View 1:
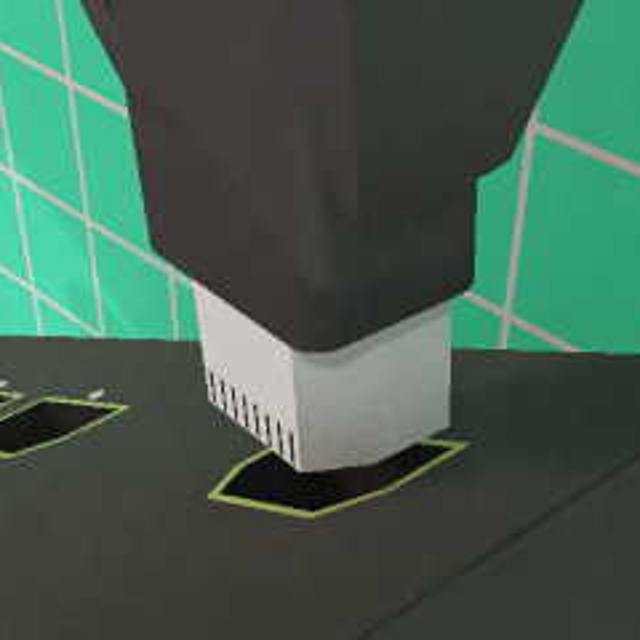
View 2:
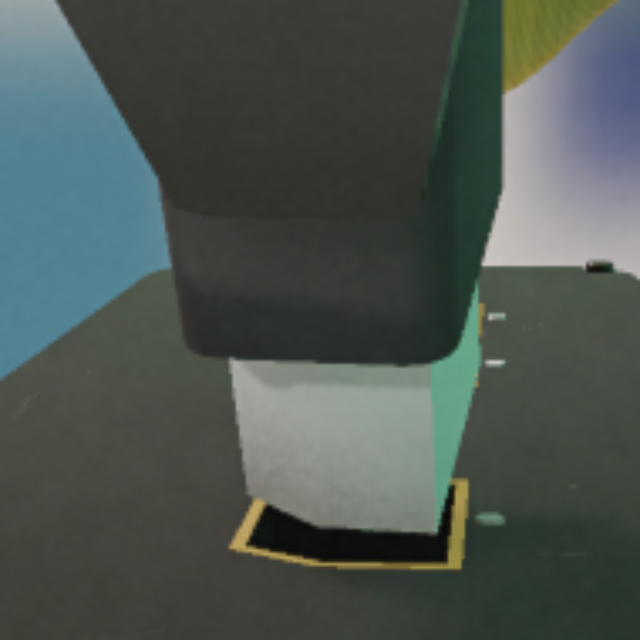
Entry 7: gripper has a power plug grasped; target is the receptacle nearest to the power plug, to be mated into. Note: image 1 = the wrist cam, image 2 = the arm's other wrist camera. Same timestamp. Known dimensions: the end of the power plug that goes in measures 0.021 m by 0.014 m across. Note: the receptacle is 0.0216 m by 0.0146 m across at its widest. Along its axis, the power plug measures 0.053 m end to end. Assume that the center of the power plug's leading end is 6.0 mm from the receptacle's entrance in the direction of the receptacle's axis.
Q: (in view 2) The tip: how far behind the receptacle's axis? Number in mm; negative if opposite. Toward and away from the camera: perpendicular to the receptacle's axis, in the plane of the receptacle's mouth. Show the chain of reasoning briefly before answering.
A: View 2: tip at (364, 443), receptacle at (355, 519)
View 1: tip at (316, 407), receptacle at (321, 470)
Let g be the gap along the axis, d the offset away from view 2's camera, and s the offset to the right in view 2
s ≈ 0.7 mm
In view 2 it looks 5.5 mm out along the axis: 0.96 g + 0.28 d = 5.5
In view 1 it looks 1.1 mm across the axis (right is positive): -0.63 d + 0.77 s = 1.1
Solving: g = 6.0 mm, d = -0.9 mm
Answer: -0.9
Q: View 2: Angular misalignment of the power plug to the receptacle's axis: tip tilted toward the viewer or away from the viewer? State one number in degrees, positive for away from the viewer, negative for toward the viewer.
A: 20
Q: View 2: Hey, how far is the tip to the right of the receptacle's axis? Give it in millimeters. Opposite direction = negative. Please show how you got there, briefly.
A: Tip at (364, 443), receptacle at (355, 519)
Gap along the axis ≈ 6.0 mm
Pushed straight in, it lands at (364, 523)
Its miss has a component of 9.4 px to the right
Scale that way ≈ 13.35 px/mm
Offset = 9.4 / 13.35 = 0.7 mm
Answer: 0.7
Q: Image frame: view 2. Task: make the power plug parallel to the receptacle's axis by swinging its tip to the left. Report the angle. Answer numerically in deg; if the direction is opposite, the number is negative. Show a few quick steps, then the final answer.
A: Tip at (364, 443)
10 mm back along its center line: (355, 319)
If it were straight, that would be at (364, 301)
The difference has a component of 9.1 px to the left
At about 14.4 px/mm, that's 9.1 / 14.4 = 0.6 mm
Its back end leans asin(0.6 / 10) = 3° that way, so its tip points to the right
Answer: 3
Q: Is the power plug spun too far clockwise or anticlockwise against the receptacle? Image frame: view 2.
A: clockwise
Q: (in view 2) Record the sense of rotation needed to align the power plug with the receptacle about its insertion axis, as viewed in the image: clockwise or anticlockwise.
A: anticlockwise
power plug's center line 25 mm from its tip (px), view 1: (297, 134)
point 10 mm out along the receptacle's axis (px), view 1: (292, 368)
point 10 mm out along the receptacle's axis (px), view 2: (354, 384)
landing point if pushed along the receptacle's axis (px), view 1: (333, 467)
